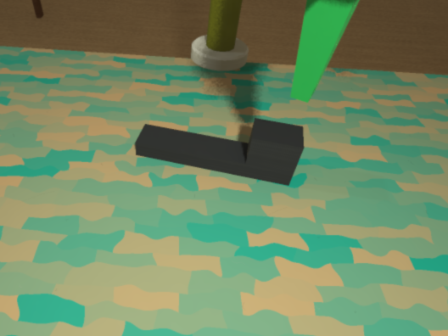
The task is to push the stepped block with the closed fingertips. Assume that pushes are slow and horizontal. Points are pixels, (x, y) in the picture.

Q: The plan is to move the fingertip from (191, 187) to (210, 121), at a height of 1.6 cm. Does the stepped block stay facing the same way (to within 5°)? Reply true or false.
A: false
